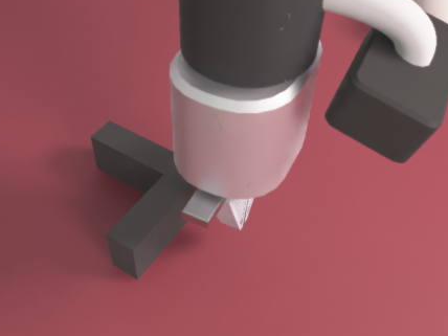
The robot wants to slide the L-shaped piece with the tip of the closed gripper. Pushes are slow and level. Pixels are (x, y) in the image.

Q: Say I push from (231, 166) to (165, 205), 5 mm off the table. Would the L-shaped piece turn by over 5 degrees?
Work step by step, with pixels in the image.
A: In the image, it goes mostly left.
The center of mass is at (149, 190). Projected to the push's height, it's at (150, 200).
The push's line passes below the center of mass.
Pushing left, below the center of mass, turns it clockwise.
Answer: Yes
